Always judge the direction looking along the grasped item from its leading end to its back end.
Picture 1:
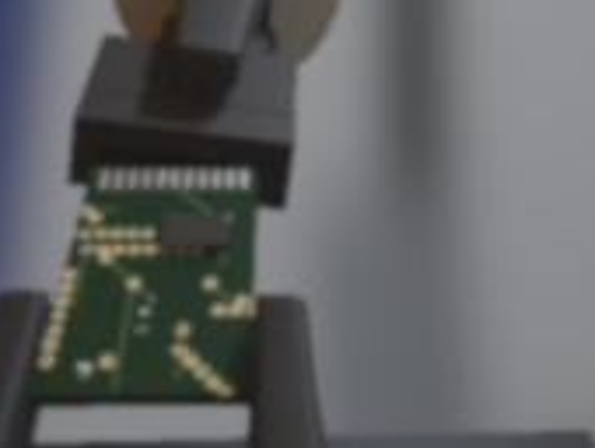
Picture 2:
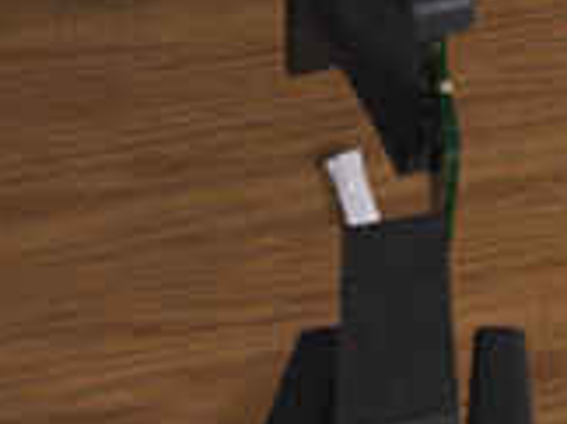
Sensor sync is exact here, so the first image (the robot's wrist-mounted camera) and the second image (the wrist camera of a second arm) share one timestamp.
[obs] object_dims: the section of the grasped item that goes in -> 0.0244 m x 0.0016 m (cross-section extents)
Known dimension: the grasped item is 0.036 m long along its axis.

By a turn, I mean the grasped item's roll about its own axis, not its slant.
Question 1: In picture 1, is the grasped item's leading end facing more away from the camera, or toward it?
away

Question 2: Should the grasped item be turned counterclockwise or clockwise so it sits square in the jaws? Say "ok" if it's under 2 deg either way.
ok
